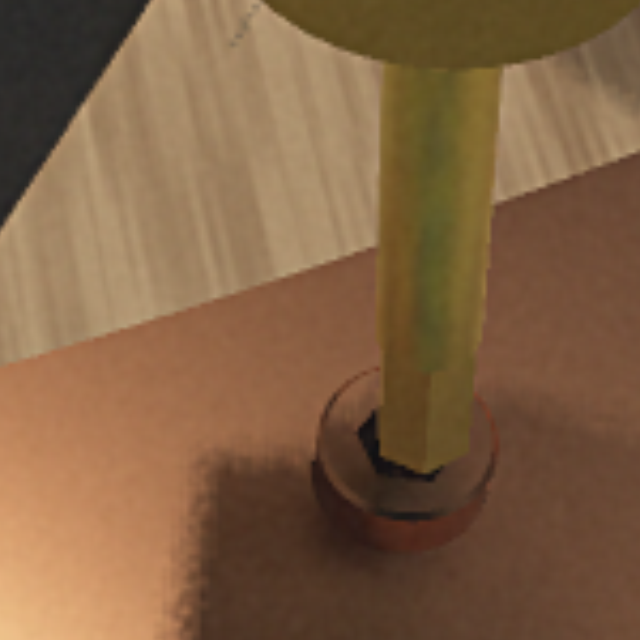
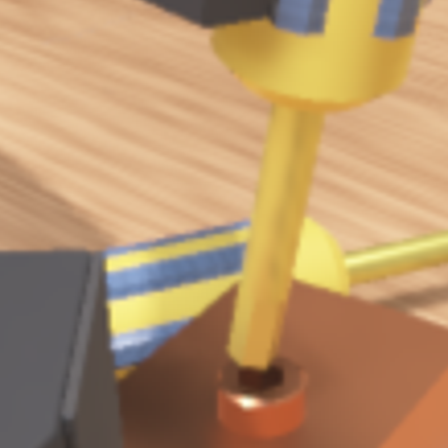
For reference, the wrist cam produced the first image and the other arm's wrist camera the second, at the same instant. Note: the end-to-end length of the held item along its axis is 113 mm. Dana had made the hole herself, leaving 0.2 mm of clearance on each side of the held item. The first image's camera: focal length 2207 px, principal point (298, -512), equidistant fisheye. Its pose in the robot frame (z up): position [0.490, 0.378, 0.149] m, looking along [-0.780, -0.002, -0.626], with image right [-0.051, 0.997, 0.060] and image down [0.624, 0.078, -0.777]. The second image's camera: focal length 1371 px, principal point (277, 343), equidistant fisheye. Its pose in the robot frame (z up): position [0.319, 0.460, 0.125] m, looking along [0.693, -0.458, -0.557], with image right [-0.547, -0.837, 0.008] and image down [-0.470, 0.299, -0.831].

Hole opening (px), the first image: (408, 438)
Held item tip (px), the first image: (422, 437)
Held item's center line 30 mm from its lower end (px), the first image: (441, 70)
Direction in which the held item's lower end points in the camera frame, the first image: [0.01, 0.87, 0.49]
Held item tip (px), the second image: (252, 354)
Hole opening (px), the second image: (261, 376)
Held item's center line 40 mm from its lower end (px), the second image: (309, 51)
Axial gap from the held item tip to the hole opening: 3 mm
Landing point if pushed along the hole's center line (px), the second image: (252, 373)
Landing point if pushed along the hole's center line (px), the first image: (417, 457)
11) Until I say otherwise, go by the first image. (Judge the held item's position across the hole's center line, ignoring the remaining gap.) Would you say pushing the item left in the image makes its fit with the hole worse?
No
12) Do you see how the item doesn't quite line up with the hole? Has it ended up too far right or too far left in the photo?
It's ended up too far right.
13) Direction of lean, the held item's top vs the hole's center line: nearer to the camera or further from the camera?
Further
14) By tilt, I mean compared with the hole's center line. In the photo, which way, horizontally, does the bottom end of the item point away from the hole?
Right
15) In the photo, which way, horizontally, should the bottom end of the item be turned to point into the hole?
Left
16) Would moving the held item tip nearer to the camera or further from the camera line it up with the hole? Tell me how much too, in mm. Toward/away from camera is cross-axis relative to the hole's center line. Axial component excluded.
Further, 1 mm
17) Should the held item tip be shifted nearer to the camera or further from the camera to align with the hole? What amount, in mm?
Further, 1 mm
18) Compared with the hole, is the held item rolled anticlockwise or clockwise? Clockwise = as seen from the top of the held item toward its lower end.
Clockwise
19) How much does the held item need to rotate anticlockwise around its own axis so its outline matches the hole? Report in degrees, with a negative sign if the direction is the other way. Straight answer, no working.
24
